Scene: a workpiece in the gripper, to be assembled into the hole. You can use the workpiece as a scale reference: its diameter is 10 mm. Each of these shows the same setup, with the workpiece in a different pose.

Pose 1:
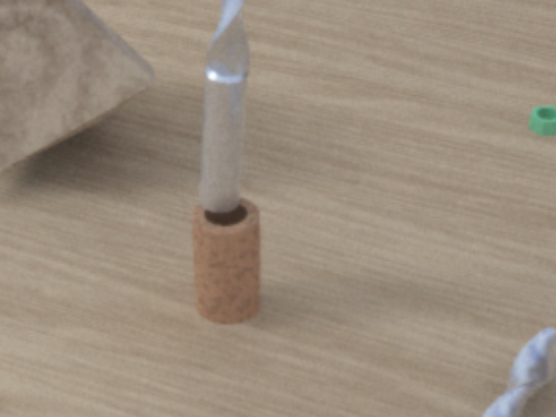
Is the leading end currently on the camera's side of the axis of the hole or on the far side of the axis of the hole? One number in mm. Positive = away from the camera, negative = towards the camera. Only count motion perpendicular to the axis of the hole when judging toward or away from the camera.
3.7
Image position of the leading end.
[218, 203]
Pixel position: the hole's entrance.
[225, 213]
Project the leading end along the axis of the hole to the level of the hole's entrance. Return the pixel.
[218, 205]
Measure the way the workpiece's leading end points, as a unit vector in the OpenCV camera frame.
[-0.07, 0.76, 0.64]

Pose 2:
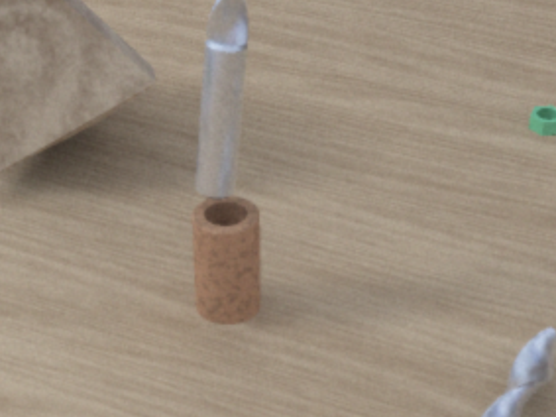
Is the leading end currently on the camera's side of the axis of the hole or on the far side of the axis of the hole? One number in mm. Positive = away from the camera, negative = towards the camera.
2.6
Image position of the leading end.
[214, 192]
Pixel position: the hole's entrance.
[225, 213]
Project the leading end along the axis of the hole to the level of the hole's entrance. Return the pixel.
[215, 207]
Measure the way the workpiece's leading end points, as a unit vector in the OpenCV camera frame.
[-0.09, 0.87, 0.49]

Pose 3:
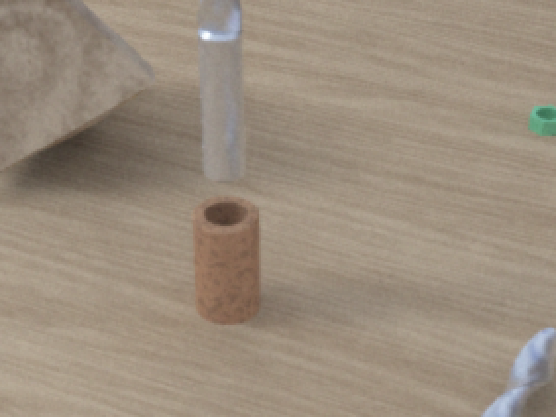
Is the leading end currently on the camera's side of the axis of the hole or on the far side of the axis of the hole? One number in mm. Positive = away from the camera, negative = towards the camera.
0.0
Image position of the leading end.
[224, 174]
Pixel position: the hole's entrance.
[225, 213]
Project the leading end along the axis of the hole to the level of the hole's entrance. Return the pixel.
[225, 213]
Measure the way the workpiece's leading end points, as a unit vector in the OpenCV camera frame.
[0.00, 0.80, 0.60]

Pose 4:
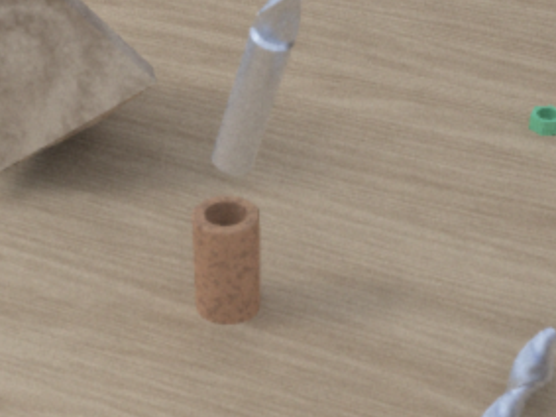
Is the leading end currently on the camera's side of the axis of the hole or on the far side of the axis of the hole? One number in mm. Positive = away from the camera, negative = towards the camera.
-8.4
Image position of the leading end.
[231, 163]
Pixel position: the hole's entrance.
[225, 213]
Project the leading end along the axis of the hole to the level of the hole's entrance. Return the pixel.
[233, 232]
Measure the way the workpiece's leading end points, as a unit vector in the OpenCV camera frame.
[-0.25, 0.65, 0.72]

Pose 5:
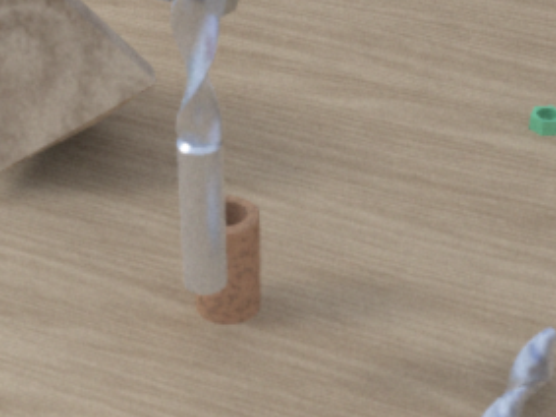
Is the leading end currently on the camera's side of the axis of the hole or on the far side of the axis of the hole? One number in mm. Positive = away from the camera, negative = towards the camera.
-29.9
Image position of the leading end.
[205, 284]
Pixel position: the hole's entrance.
[225, 213]
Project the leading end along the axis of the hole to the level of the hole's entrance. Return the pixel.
[205, 287]
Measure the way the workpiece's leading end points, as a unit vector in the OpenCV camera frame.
[0.00, 0.80, 0.60]

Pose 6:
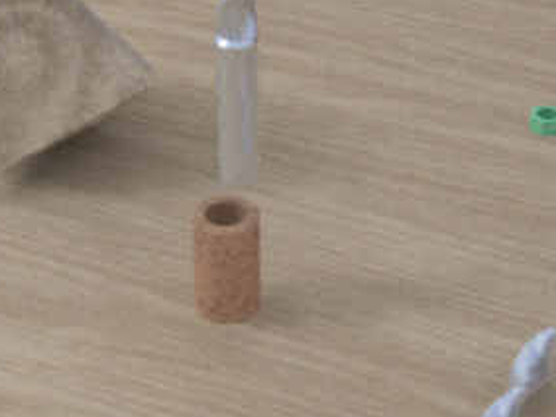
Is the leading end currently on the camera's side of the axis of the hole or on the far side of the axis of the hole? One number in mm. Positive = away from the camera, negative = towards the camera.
5.3
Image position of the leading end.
[239, 178]
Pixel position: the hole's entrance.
[225, 213]
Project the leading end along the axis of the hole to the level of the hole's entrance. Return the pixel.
[240, 201]
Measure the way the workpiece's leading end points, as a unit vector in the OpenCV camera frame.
[0.00, 0.80, 0.60]
